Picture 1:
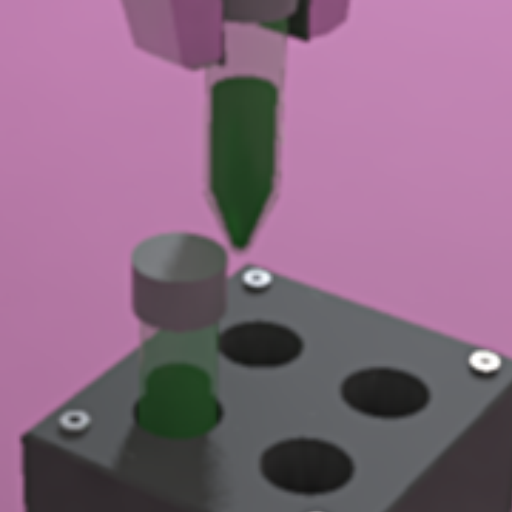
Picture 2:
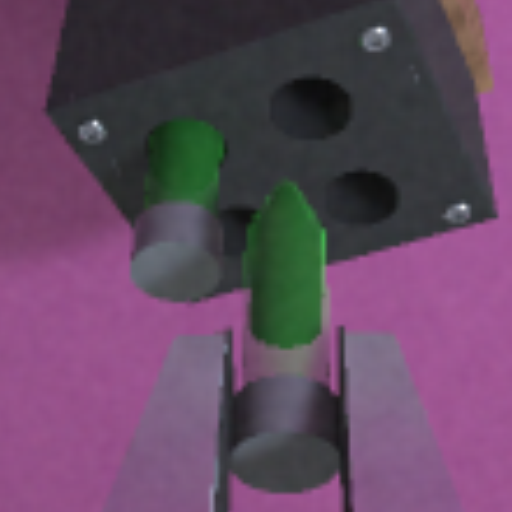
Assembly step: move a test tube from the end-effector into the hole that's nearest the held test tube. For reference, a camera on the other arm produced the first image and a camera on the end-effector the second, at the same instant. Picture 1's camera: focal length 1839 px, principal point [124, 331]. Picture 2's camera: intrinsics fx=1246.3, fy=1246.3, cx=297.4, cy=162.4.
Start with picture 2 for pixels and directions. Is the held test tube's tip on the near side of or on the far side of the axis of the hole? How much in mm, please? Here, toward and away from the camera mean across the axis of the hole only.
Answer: near side, 0.6 mm
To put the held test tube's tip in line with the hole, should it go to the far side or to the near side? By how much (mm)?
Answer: far side, 0.6 mm
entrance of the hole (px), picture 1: [260, 344]
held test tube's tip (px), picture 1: [239, 250]
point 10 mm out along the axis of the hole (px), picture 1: [262, 287]
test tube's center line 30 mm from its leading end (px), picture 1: [245, 60]
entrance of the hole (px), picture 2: [310, 109]
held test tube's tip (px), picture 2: [285, 186]
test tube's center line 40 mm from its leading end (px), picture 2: [285, 419]
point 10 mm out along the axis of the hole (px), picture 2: [311, 154]
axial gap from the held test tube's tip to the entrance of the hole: 17.3 mm
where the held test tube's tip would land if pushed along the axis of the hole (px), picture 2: [285, 106]
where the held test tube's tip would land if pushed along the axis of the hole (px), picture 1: [236, 349]
